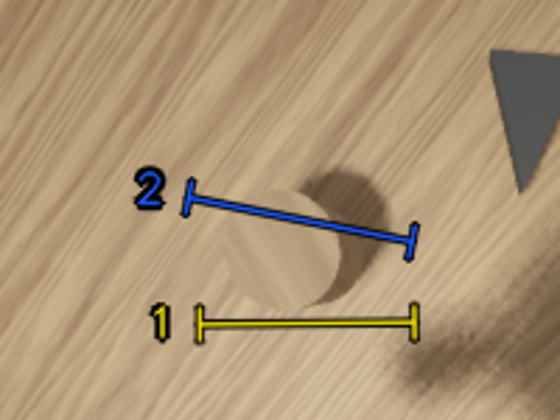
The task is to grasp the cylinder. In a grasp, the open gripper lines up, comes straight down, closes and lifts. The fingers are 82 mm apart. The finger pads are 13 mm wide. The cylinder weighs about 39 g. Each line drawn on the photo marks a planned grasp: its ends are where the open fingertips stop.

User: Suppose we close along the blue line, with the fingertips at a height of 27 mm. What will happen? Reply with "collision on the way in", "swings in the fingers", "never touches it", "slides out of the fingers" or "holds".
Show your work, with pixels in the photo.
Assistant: Open fingertips: (188, 197) and (411, 241)
Way in: clear.
The fingers overlap it by 29 mm from their tips.
Width at the pads: 35 mm
Once gripped, the pads press on it about 20° from head-on.
Weight: about 39 g
Center of mass: (300, 254), 12 mm horizontally from the middle of where it's gripped
The pads can hold that.
Answer: holds
